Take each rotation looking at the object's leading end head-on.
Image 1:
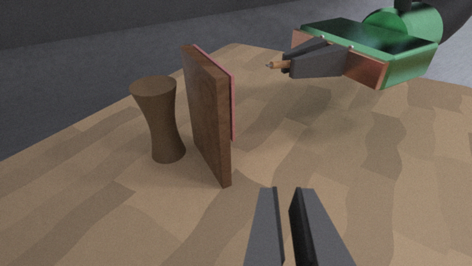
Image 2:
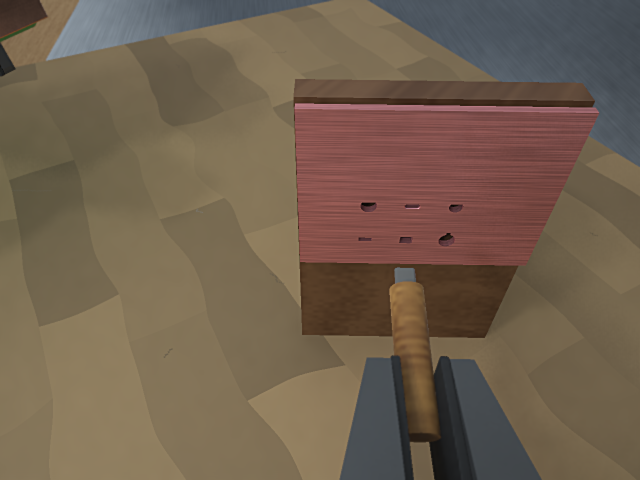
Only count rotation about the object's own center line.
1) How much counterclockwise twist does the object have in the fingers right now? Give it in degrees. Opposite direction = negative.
0
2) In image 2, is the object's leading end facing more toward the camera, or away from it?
Away
